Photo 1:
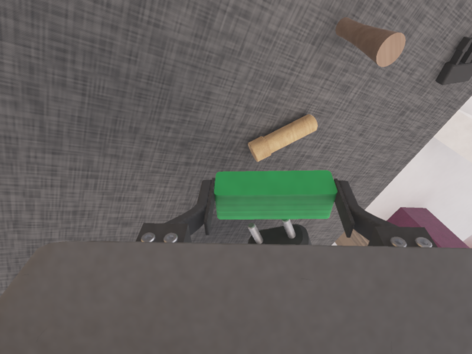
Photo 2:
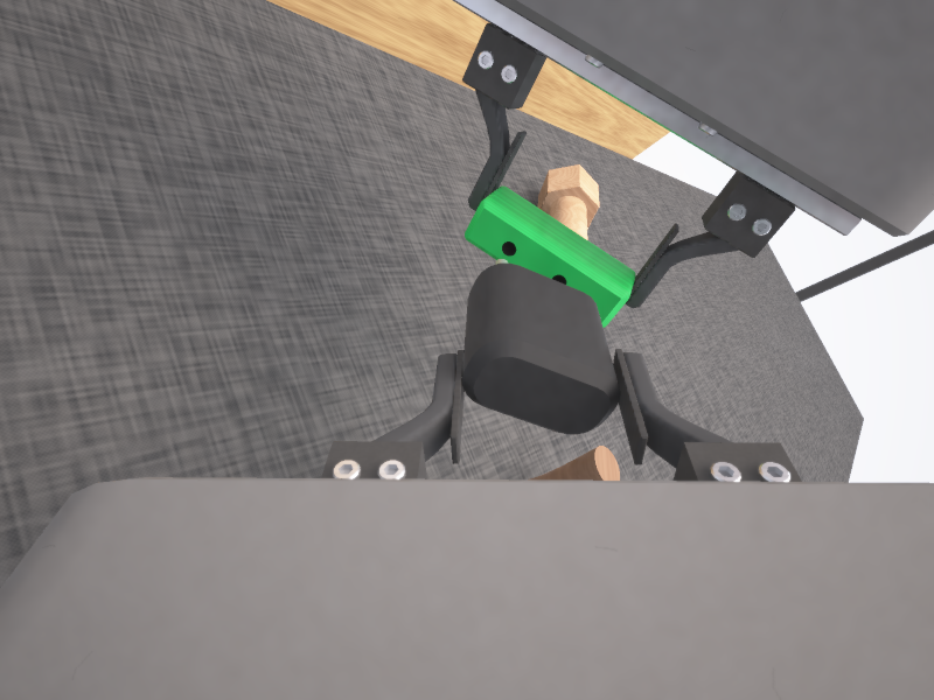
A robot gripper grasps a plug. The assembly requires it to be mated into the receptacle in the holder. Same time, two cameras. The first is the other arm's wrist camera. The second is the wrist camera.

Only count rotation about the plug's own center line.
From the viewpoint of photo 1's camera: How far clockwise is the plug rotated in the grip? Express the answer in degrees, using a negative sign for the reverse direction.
-26
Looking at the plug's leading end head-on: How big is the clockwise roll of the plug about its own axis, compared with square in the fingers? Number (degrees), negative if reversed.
-26
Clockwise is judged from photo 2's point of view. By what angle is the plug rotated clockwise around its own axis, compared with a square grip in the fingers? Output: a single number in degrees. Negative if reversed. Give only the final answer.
+26
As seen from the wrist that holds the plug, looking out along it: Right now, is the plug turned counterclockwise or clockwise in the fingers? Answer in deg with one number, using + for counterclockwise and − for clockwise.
-26
